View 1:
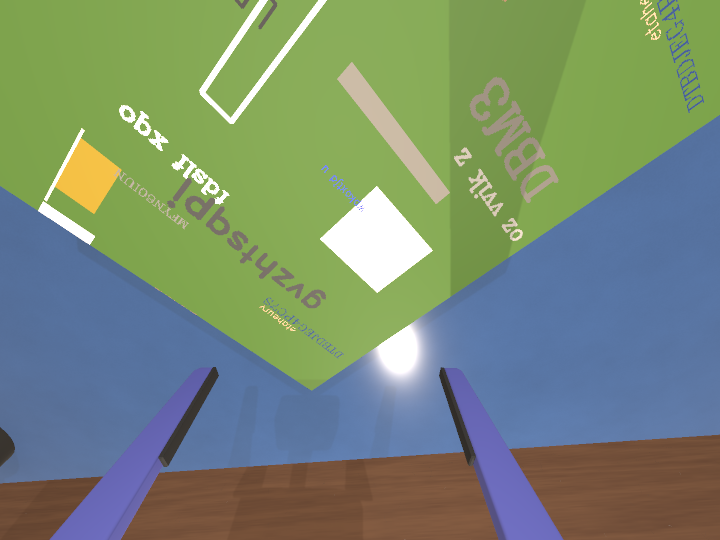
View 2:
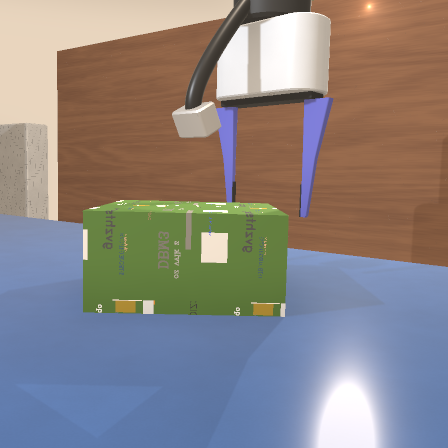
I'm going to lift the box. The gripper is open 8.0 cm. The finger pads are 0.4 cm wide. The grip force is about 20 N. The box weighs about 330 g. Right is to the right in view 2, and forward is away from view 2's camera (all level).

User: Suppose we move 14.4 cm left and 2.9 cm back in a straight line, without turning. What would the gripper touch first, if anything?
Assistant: The box
